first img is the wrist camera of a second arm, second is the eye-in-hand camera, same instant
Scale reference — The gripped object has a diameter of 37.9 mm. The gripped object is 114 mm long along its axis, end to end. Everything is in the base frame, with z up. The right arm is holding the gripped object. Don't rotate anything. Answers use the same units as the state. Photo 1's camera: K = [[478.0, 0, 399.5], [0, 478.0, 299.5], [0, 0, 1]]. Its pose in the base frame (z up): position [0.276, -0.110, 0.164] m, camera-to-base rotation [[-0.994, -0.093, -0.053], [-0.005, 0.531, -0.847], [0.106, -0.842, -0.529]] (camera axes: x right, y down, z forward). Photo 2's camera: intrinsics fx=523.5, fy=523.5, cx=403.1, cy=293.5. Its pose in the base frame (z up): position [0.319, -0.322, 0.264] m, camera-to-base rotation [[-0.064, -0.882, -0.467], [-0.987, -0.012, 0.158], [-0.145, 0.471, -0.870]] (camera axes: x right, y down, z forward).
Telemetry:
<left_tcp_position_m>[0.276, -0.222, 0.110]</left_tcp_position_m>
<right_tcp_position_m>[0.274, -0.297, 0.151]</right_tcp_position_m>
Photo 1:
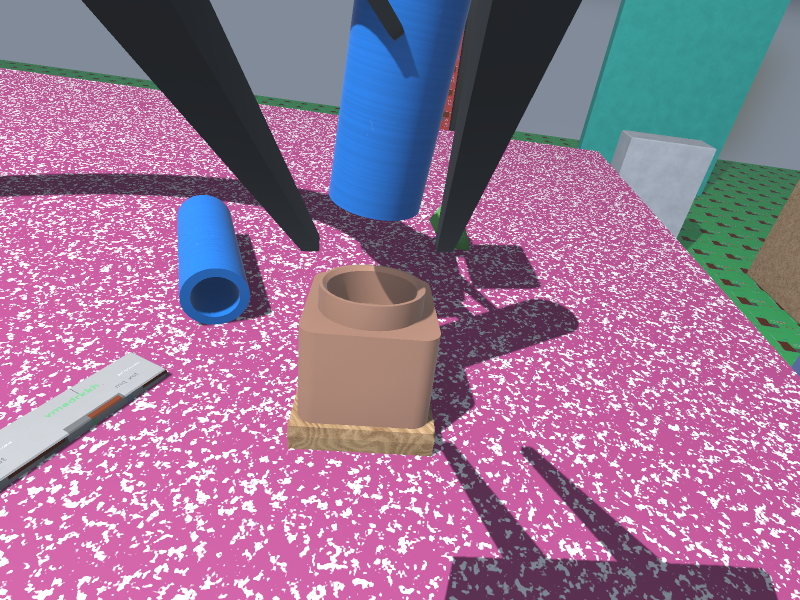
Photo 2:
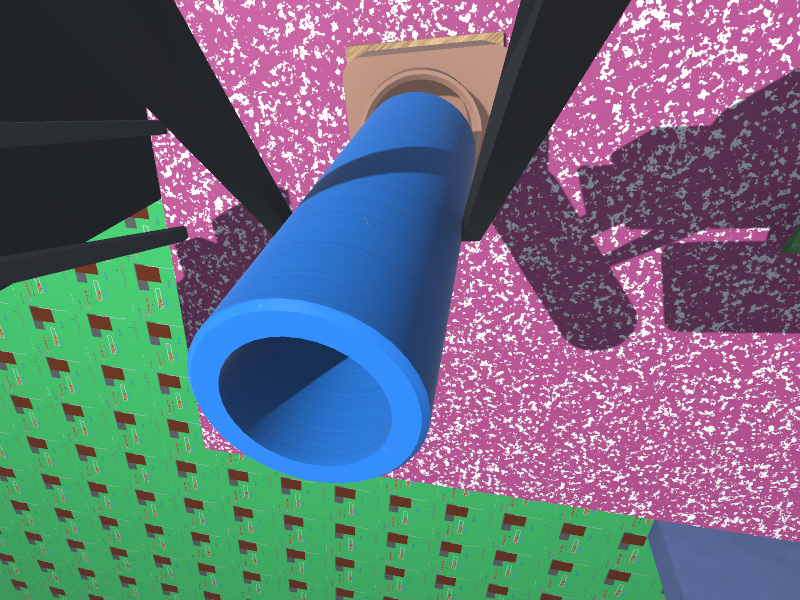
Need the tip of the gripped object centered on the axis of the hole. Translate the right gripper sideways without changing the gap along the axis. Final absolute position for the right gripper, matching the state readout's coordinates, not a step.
[0.272, -0.299, 0.151]
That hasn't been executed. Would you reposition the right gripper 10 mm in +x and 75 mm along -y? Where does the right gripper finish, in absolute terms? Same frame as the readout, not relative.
[0.284, -0.372, 0.151]
